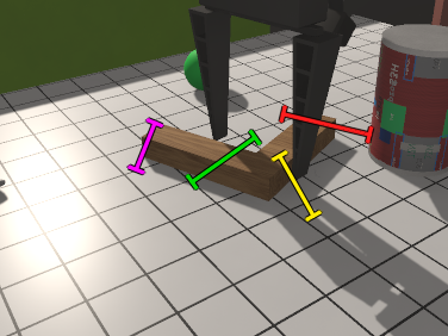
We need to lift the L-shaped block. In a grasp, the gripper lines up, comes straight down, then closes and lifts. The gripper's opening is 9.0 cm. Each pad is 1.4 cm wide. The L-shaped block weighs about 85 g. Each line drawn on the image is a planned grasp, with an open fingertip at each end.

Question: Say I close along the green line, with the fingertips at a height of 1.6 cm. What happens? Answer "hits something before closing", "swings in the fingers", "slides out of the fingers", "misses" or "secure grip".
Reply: secure grip
